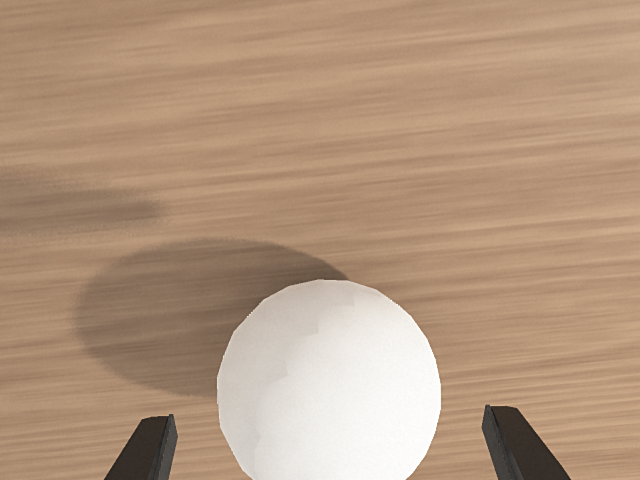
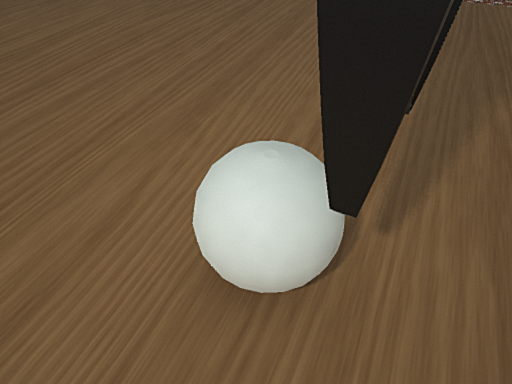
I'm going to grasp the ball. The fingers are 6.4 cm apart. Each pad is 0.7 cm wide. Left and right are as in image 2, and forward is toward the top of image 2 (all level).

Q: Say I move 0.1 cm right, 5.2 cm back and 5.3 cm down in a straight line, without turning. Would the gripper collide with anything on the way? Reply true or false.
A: false
